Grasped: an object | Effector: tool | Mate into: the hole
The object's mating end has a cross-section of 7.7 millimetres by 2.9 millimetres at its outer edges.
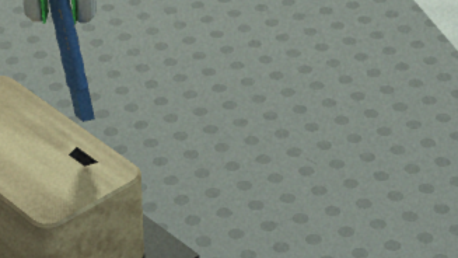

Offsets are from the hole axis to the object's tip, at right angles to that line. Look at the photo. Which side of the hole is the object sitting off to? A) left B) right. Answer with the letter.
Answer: B
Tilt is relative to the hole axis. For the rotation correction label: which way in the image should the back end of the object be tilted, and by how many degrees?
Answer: Right, 8°
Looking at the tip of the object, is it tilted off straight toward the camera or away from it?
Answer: Toward
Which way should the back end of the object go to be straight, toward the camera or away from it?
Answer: Toward the camera, by 17°.
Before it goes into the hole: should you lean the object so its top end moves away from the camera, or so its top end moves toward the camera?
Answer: toward
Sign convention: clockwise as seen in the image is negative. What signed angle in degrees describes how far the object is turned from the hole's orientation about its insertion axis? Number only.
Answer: -17
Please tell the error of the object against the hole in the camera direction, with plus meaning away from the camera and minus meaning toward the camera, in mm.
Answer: +4 mm
